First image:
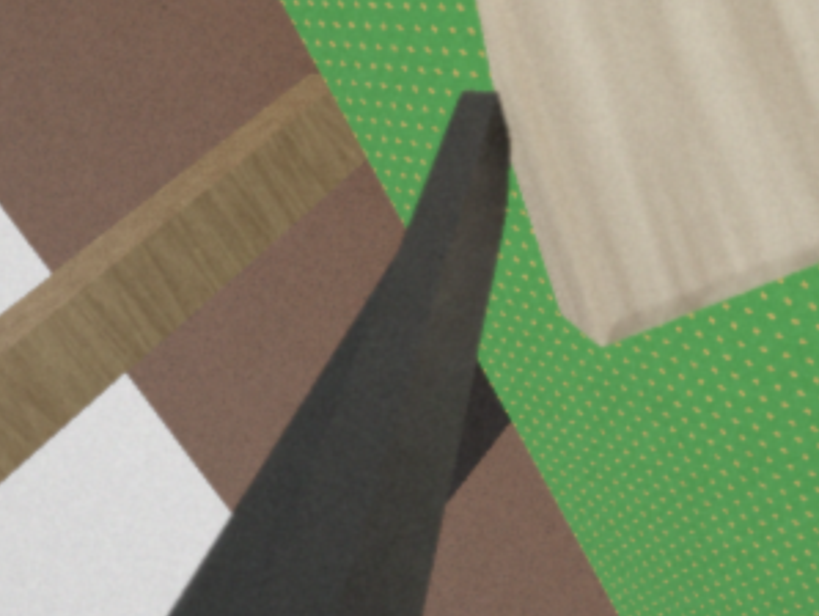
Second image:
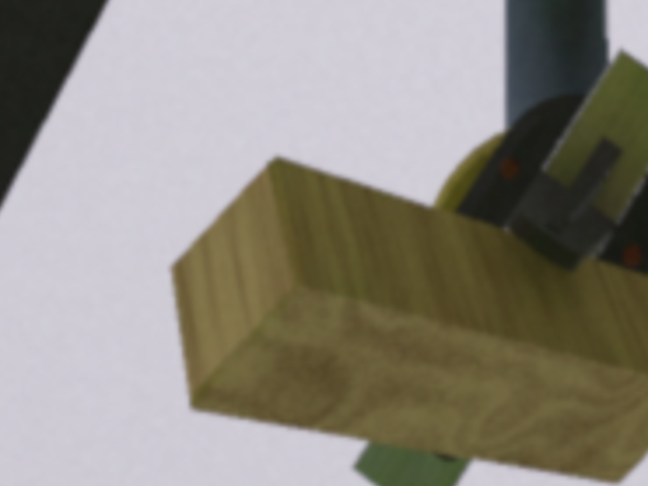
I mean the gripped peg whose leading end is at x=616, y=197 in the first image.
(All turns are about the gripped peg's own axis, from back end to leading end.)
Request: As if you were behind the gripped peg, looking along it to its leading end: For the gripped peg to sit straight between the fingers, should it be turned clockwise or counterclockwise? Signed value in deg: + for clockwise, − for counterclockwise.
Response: 21
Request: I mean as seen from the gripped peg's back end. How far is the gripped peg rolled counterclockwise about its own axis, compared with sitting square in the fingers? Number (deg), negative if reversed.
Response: 21
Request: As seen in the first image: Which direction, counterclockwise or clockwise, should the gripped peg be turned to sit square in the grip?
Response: Clockwise
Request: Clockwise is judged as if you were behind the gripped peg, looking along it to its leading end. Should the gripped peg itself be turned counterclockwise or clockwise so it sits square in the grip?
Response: Clockwise
